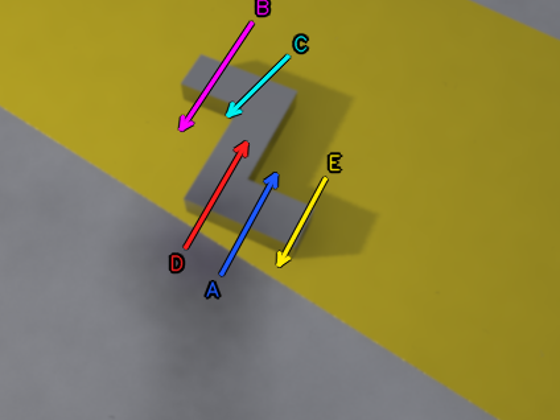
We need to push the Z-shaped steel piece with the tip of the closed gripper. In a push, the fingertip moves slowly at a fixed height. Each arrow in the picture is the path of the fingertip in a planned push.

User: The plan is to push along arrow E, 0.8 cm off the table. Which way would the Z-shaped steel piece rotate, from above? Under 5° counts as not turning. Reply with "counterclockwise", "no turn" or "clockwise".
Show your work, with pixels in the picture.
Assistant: The push goes from (325, 178) to (279, 264).
In the picture, it goes mostly down.
The center of mass is at (243, 149).
The push's line passes right of the center of mass.
Pushing down, right of the center of mass, turns it clockwise.
Answer: clockwise
